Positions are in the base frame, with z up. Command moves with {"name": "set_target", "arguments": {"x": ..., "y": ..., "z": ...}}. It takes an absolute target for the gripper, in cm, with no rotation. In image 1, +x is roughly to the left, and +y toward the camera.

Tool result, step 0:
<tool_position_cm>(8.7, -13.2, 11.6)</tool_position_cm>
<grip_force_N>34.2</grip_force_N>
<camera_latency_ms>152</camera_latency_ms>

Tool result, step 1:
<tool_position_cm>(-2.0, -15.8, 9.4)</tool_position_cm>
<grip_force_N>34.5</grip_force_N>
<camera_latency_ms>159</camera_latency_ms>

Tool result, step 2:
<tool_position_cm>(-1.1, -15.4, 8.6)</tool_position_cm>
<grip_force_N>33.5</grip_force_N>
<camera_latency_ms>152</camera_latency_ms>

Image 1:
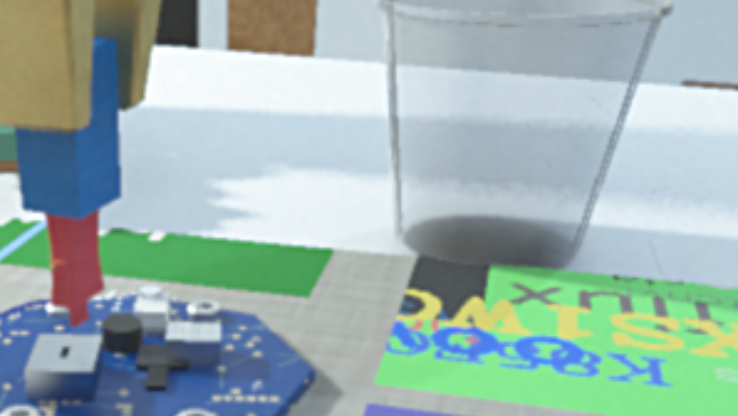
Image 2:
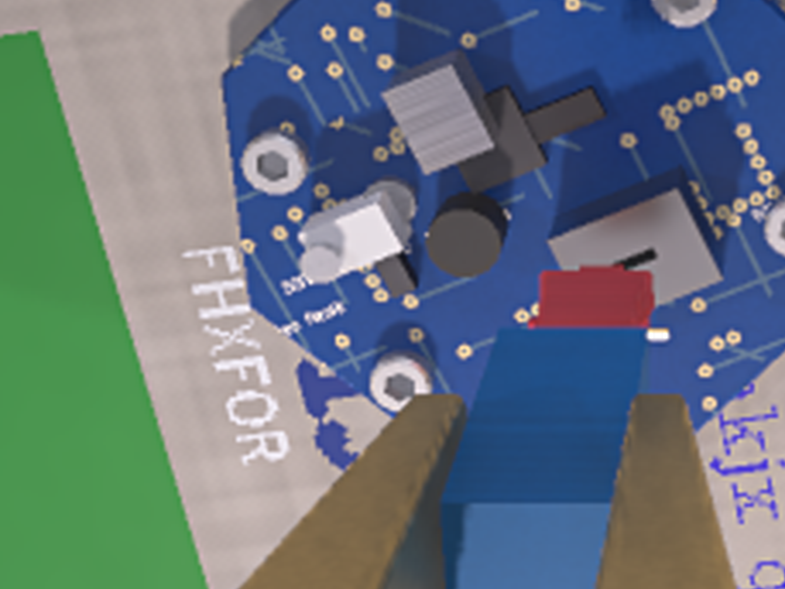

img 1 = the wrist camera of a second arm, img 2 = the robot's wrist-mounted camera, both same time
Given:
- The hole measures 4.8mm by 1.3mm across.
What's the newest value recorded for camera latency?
152 ms
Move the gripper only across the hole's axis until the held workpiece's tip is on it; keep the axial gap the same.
{"name": "set_target", "arguments": {"x": -0.8, "y": -15.2, "z": 8.6}}
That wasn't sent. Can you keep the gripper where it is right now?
{"name": "set_target", "arguments": {"x": -1.1, "y": -15.4, "z": 8.6}}
